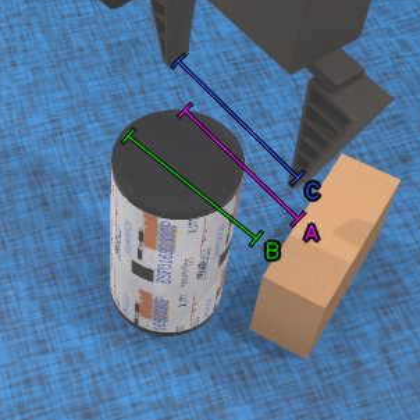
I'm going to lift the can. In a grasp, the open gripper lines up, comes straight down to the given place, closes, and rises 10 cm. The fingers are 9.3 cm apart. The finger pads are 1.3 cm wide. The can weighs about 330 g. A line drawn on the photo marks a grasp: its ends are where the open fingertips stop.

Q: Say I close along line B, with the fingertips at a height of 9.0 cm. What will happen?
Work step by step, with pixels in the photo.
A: Open fingertips: (128, 136) and (256, 238)
Way in: clear.
The fingers overlap it by 3.2 cm from their tips.
Width at the pads: 6.4 cm
Once gripped, the pads press on it about 10° from head-on.
Weight: about 330 g
Center of mass: (171, 229), 1.2 cm horizontally from the middle of where it's gripped
The pads can hold that.
Answer: It's held firmly, and lifts cleanly.
